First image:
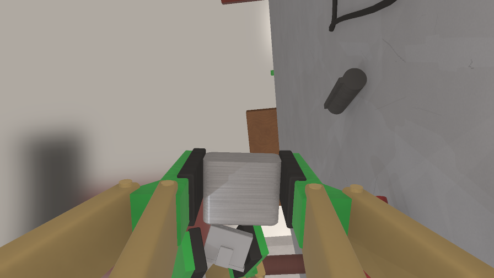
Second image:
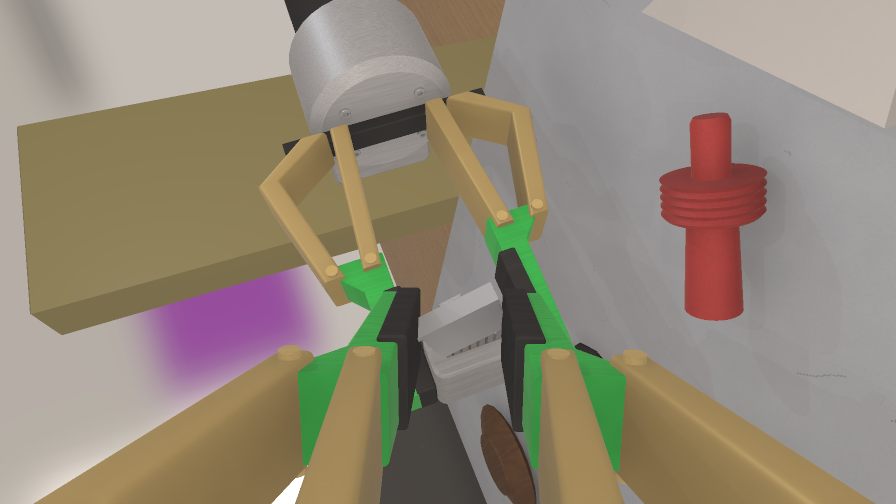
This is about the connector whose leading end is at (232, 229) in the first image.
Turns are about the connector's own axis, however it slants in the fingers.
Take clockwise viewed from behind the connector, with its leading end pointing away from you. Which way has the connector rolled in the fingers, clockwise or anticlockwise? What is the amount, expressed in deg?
anticlockwise, 22 degrees
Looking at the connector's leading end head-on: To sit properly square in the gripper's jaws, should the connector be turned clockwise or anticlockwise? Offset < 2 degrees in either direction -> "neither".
anticlockwise
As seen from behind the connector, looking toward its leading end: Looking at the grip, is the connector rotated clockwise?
no
